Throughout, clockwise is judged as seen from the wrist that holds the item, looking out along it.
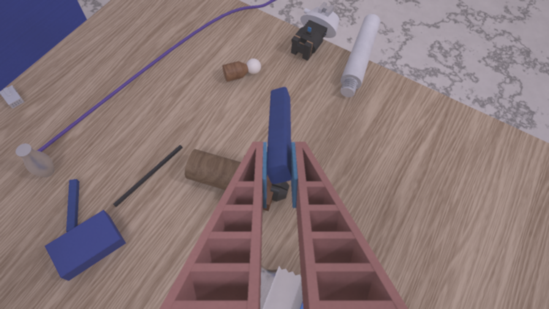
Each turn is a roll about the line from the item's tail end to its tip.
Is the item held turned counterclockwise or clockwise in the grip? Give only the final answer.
Counterclockwise
